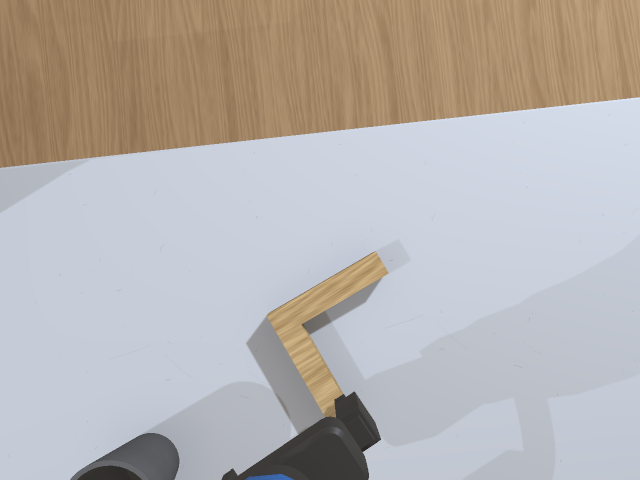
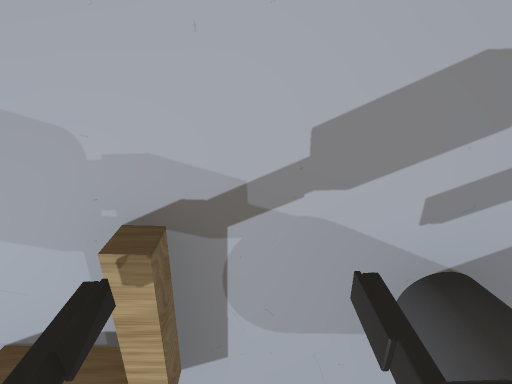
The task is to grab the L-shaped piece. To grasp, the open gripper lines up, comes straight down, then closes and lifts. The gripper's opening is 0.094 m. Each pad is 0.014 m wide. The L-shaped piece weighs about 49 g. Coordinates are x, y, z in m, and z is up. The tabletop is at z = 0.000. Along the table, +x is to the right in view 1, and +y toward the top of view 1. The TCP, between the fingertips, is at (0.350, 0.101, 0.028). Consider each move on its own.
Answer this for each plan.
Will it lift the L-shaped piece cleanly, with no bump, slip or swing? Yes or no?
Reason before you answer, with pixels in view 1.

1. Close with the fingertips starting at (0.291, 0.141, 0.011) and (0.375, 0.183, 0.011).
Open fingertips: (216, 384) and (320, 331)
Their height above the table: 0.011 m
Way in: clear.
The fingers overlap it by 0.011 m from their tips.
Width at the pads: 0.019 m
Once gripped, the pads press on it head-on.
Weight: about 49 g
Center of mass: (322, 329), 0.022 m horizontally from the middle of where it's gripped
The pads can hold that.
Answer: Yes

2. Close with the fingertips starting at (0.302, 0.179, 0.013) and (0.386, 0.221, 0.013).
Open fingertips: (228, 337) and (333, 284)
Their height above the table: 0.013 m
Way in: a finger hits the L-shaped piece at (337, 292).
Answer: No

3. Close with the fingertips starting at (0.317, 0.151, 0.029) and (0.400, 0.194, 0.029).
Open fingertips: (245, 376) and (352, 319)
Their height above the table: 0.029 m
Way in: clear.
Between the pads: nothing. They close 0.007 m short of it.
Answer: No

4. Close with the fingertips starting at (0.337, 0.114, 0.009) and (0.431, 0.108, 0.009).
Open fingertips: (273, 418) and (389, 424)
Their height above the table: 0.009 m
Way in: clear.
The fingers overlap it by 0.013 m from their tips.
They meet a corner or a slope.
That's too steep for friction to hold.
Answer: No

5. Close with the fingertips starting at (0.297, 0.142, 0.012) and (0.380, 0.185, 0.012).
Open fingertips: (223, 383) and (326, 329)
Their height above the table: 0.012 m
Way in: clear.
The fingers overlap it by 0.010 m from their tips.
Width at the pads: 0.019 m
Once gripped, the pads press on it head-on.
Weight: about 49 g
Center of mass: (322, 329), 0.022 m horizontally from the middle of where it's gripped
The pads can hold that.
Answer: Yes
